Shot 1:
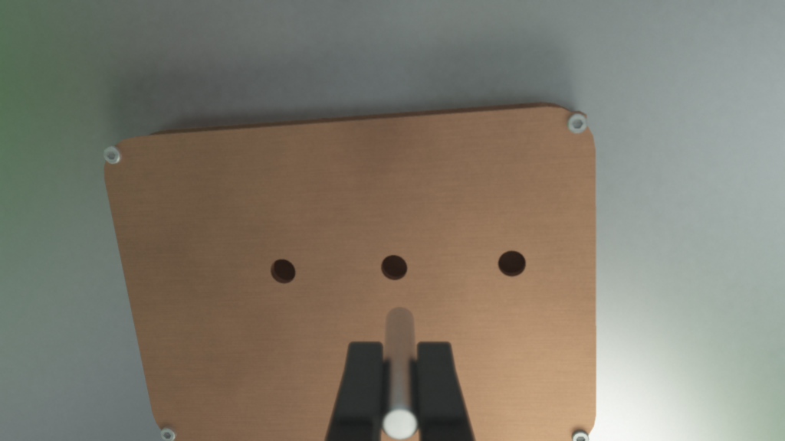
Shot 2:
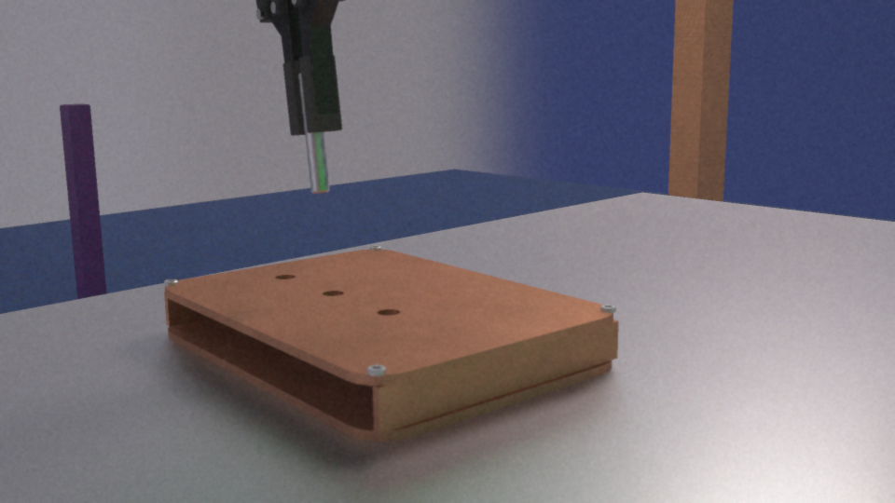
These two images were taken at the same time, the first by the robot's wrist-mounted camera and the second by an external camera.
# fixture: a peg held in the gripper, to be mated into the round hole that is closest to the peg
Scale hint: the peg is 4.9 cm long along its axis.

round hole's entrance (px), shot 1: (394, 267)
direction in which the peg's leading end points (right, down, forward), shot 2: [0.09, 0.99, 0.10]
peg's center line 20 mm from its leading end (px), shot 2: (315, 143)
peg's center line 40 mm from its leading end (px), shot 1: (399, 398)
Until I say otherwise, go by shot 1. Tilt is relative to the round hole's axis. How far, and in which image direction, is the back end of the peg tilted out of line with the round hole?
7° to the right
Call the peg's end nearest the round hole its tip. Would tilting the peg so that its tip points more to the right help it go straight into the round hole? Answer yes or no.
yes
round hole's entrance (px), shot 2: (333, 293)
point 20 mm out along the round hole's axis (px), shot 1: (384, 289)
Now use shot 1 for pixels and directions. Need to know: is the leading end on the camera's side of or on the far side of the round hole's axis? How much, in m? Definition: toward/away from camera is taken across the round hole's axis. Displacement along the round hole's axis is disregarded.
camera's side, 0.003 m
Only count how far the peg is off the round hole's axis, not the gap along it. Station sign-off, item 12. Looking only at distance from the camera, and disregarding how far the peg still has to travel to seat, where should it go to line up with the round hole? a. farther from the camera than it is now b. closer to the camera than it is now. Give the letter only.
a
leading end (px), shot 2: (320, 192)
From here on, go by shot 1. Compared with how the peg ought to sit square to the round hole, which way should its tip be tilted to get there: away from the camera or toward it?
Toward it
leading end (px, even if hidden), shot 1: (399, 319)
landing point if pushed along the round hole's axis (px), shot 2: (324, 289)
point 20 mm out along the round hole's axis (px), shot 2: (331, 245)
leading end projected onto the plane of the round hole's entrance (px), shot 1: (416, 268)
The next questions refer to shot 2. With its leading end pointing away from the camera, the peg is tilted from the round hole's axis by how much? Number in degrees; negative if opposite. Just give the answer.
-7
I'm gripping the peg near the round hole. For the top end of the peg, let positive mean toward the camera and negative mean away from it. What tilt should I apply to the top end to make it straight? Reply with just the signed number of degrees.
7
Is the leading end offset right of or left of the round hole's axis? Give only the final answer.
left
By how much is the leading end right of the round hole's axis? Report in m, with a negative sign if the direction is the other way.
-0.004
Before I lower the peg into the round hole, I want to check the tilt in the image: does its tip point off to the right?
Yes
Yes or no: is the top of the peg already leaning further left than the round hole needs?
yes
